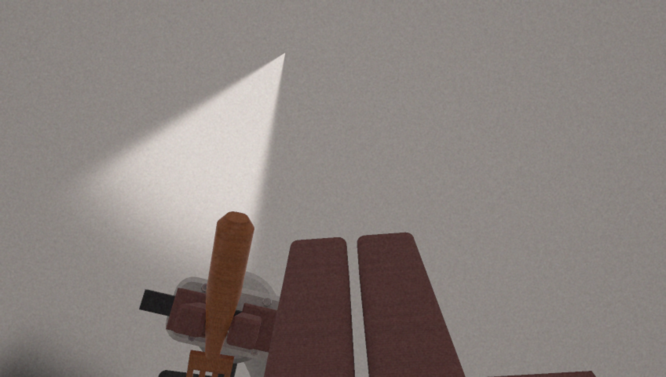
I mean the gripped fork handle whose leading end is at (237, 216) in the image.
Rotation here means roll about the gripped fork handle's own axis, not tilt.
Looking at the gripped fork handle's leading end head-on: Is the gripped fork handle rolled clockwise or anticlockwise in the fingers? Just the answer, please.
anticlockwise
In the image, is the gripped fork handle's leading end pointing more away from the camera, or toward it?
toward
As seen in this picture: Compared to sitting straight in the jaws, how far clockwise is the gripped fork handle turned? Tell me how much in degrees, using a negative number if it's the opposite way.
-5.1
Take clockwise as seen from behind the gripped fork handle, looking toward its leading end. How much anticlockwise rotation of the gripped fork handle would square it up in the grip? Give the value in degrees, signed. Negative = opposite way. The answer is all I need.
5.1
